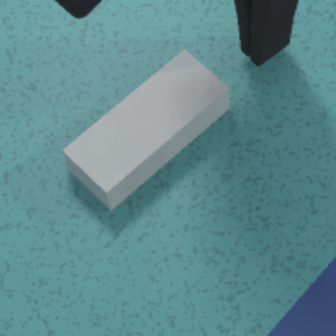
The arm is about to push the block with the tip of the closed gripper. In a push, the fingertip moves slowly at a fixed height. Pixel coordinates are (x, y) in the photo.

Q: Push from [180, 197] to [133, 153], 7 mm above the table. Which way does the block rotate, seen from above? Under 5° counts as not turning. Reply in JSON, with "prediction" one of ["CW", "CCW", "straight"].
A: {"prediction": "CW"}
